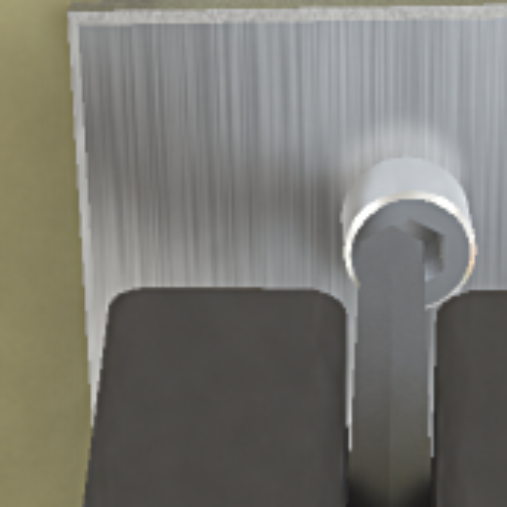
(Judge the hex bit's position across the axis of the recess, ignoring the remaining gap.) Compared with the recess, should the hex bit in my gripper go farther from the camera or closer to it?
It should go farther from the camera.

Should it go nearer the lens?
No

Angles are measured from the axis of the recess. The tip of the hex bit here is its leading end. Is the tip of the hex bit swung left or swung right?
It's swung right.

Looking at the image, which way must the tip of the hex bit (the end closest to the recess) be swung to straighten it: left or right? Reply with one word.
left

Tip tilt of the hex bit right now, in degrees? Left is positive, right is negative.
-2°

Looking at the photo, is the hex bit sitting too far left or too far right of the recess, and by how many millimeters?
Too far left, 1 mm

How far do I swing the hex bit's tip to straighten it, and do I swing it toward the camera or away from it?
6°, toward the camera

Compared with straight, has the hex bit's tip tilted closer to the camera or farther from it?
Farther from the camera.
